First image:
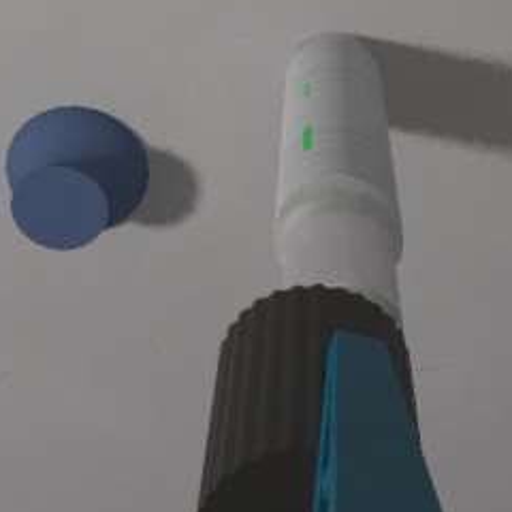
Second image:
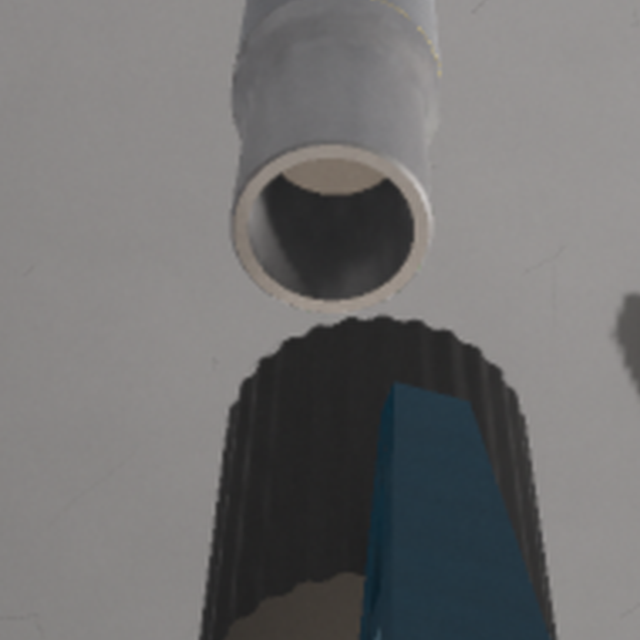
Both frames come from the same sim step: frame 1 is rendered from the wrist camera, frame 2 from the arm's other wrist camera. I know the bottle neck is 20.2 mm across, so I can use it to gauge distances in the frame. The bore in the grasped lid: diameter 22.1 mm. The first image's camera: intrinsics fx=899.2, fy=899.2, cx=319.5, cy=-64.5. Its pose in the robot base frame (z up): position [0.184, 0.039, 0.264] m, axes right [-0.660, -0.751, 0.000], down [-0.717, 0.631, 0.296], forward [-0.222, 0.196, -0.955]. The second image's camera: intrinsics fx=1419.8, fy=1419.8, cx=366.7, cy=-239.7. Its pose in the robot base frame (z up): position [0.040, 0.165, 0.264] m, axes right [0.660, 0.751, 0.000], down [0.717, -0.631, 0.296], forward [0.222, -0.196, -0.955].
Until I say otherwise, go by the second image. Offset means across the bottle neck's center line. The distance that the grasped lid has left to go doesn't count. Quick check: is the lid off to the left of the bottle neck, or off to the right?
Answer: It's off to the right.

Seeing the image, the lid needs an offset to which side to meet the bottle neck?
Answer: The left

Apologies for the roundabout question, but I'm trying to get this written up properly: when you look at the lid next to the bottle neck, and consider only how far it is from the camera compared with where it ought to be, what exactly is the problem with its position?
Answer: It's too far from the camera

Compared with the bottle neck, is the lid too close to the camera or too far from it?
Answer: Too far
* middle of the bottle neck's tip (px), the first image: [341, 336]
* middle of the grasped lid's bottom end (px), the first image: [314, 364]
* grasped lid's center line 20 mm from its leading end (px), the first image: [313, 489]
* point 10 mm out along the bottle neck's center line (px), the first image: [343, 383]
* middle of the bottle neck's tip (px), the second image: [331, 230]
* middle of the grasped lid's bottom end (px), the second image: [376, 441]
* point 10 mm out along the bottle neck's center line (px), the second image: [328, 297]
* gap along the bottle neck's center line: 16.9 mm
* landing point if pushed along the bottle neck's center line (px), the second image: [375, 315]
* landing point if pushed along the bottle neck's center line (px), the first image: [314, 284]
